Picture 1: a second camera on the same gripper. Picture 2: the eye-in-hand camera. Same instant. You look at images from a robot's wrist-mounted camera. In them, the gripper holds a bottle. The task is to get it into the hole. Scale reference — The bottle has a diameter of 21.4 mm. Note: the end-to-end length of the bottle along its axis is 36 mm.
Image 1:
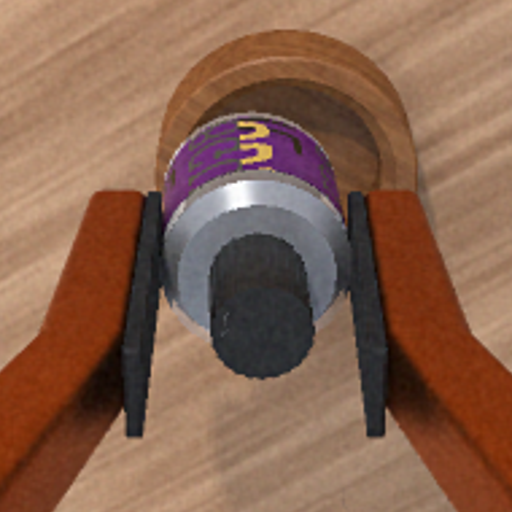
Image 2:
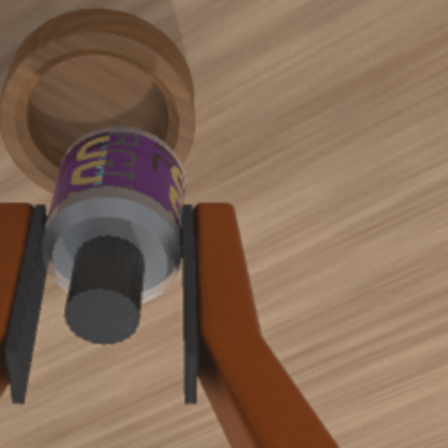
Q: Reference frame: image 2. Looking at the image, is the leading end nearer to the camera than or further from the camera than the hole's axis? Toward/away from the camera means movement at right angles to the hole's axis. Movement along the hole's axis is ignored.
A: Further
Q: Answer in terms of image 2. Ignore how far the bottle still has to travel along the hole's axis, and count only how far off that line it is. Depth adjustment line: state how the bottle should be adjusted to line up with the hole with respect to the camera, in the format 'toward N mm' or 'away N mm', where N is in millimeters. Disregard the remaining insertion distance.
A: toward 3 mm
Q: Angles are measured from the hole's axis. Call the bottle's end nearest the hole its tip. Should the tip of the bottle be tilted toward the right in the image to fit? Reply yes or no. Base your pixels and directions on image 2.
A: no
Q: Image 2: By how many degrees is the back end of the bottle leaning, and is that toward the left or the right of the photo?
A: 2°, toward the left.
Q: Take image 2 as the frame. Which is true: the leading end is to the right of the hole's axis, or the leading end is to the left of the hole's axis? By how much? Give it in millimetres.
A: 5 mm right
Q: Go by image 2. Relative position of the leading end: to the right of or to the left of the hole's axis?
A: Right
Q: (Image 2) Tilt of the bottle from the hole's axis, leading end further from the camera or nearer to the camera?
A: Nearer
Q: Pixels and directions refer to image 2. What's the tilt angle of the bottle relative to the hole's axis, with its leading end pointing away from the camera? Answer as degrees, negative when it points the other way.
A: -2
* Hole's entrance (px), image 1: x=286, y=180
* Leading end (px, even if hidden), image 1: x=249, y=186
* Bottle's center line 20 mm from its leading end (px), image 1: x=256, y=260
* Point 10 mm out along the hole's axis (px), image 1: x=288, y=215
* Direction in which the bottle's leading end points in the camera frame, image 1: [-0.04, -0.32, 0.95]
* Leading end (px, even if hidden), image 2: x=123, y=174
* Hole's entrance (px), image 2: x=97, y=125
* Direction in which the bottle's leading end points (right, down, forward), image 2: [0.04, -0.61, 0.79]
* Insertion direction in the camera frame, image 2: [0.00, -0.60, 0.80]
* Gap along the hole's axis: 10 mm
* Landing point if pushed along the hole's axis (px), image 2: x=125, y=144
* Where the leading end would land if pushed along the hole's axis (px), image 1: x=249, y=153
